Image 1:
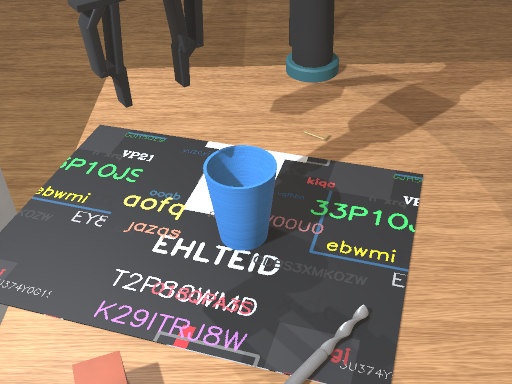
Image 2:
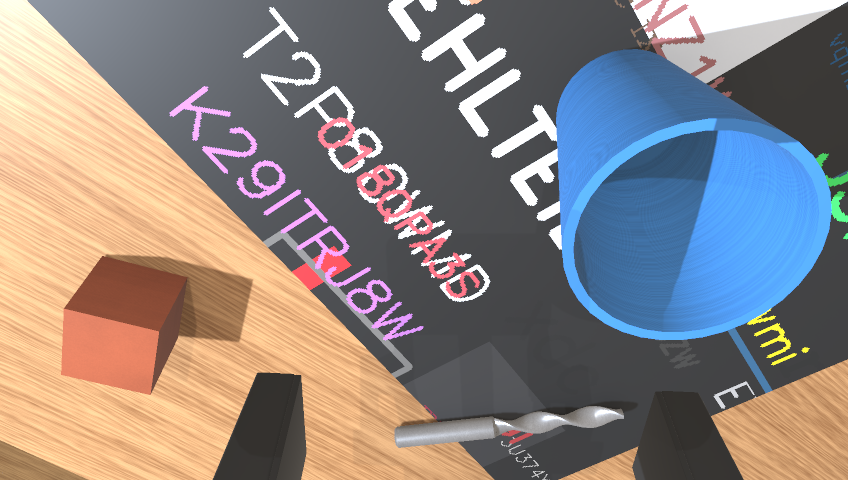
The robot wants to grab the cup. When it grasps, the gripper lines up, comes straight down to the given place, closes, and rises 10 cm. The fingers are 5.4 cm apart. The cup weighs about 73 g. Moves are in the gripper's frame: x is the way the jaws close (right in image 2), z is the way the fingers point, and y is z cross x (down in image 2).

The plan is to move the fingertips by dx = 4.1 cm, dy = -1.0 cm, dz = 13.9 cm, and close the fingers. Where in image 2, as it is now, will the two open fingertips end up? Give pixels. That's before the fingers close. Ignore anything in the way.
[502, 72] and [671, 81]

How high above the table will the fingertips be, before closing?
6.4 cm

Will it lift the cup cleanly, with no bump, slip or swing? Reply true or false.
false

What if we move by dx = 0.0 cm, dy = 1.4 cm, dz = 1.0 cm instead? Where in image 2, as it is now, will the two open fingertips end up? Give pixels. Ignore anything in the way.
[316, 427] and [613, 441]

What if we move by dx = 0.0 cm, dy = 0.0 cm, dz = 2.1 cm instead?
[321, 330] and [614, 344]
